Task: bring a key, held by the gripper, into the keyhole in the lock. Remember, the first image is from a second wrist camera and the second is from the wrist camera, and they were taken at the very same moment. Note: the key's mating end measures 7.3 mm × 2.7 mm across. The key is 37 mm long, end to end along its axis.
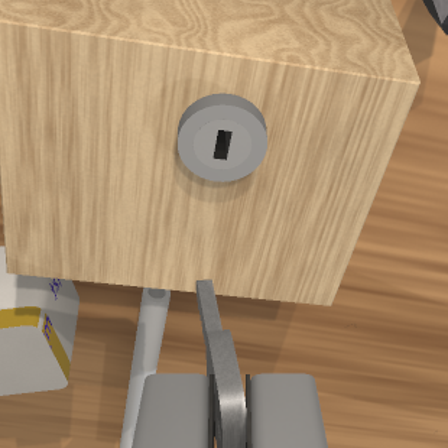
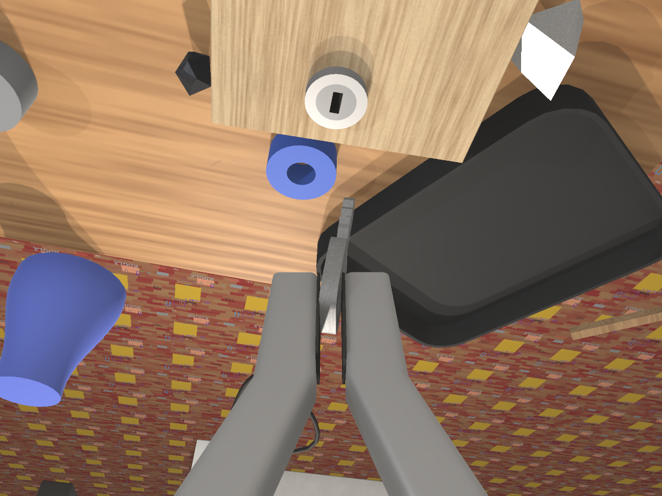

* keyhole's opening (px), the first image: (222, 145)
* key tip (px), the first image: (203, 284)
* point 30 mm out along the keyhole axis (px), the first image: (225, 233)
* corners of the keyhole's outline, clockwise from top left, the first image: (218, 129), (232, 131), (226, 160), (212, 158)
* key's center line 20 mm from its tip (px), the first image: (218, 364)
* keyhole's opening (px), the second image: (336, 102)
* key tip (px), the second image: (349, 200)
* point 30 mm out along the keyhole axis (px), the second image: (333, 161)
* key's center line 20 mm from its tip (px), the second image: (338, 259)
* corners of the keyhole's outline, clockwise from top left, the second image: (333, 91), (343, 93), (338, 113), (329, 112)
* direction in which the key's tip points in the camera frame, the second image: [0.15, -0.77, 0.62]
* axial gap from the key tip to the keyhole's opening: 45.2 mm
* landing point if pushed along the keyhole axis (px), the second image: (350, 105)
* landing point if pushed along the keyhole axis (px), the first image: (202, 142)

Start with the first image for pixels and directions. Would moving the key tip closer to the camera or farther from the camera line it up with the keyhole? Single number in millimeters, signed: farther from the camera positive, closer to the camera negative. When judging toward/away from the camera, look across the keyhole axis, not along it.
0.9

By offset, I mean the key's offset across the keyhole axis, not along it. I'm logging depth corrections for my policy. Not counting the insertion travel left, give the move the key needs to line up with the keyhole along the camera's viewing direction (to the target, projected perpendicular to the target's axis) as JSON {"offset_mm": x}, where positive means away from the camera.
{"offset_mm": 0.9}

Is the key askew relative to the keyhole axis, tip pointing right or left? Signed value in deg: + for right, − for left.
-7

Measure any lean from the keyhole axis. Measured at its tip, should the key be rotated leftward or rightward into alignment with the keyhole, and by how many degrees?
Rightward, 7°

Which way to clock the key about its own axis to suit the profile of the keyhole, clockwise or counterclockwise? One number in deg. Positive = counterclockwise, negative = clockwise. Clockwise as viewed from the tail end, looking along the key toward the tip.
-10

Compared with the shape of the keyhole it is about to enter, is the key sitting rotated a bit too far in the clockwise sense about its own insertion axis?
No

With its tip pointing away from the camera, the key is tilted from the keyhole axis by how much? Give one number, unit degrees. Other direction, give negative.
3

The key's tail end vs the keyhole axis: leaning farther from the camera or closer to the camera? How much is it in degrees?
3 deg closer
